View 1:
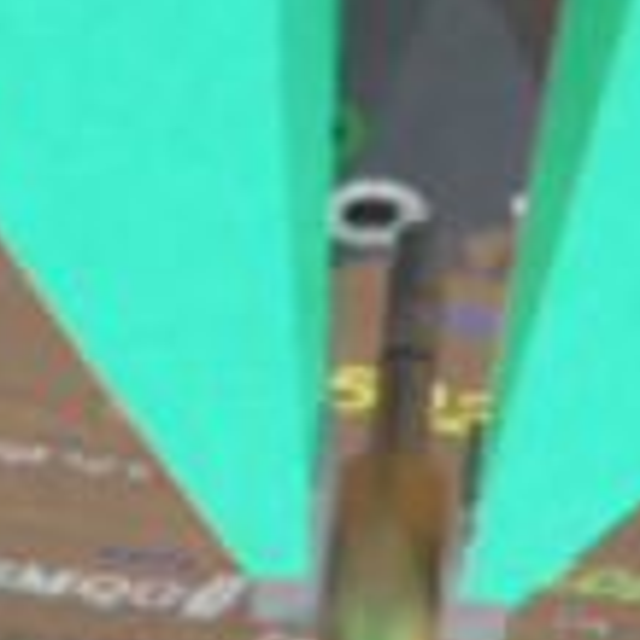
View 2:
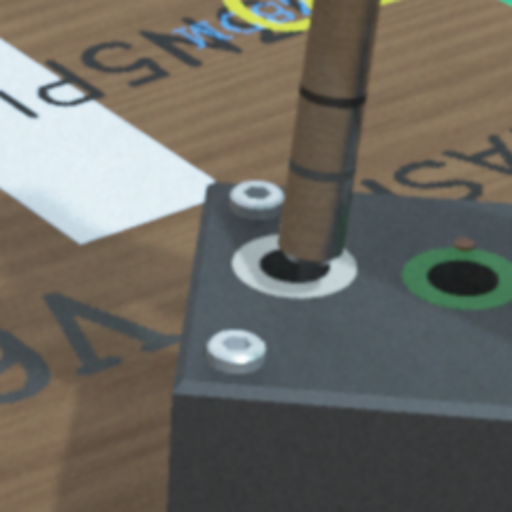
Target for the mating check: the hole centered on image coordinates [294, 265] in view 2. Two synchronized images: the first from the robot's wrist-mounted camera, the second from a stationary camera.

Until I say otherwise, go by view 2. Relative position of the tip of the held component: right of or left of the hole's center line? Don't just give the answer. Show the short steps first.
Tip at (309, 256), hole at (294, 265)
Gap along the axis ≈ 5.0 mm
Pushed straight in, it lands at (306, 301)
Its miss has a component of 13.7 px right
Scale that way ≈ 10.37 px/mm
Offset = 13.7 / 10.37 = 1.3 mm
So: Right
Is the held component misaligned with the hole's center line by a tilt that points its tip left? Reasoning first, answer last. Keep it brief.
Tip at (309, 256)
20 mm back along its center line: (337, 60)
If it were straight, that would be at (320, 70)
The difference has a component of 16.4 px right
At about 10.8 px/mm, that's 16.4 / 10.8 = 1.5 mm
Its rear end leans asin(1.5 / 20) = 4° that way, so its tip points left
So: Yes
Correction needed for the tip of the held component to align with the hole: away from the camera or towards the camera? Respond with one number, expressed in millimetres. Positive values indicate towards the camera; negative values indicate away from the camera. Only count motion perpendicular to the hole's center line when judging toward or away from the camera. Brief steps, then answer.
View 2: tip at (309, 256), hole at (294, 265)
View 1: tip at (423, 231), hole at (370, 213)
Let g be the gap along the axis, d the offset away from view 2's camera, and s the offset to the right in view 2
s ≈ 1.3 mm
In view 2 it looks 1.0 mm out along the axis: 0.86 g + 0.5 d = 1.0
In view 1 it looks 5.6 mm across the axis (right is positive): -0.92 d - 0.38 s = 5.6
Solving: g = 5.0 mm, d = -6.6 mm
So: -6.6
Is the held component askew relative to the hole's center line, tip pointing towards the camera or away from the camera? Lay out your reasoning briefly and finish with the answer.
If it were straight, the held component would be seen about 60° from end-on
It's seen about 67° from end-on
Its rear end leans 67 - 60 = 7° away from the camera, so its tip points towards the camera
So: Towards
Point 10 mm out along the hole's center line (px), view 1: (373, 291)
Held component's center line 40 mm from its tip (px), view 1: (383, 566)
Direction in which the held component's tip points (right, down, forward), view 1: [0.10, -0.93, 0.35]
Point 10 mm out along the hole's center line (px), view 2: (300, 176)
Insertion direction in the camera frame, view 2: [-0.01, 0.87, 0.50]
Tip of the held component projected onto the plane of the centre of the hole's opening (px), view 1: (421, 192)
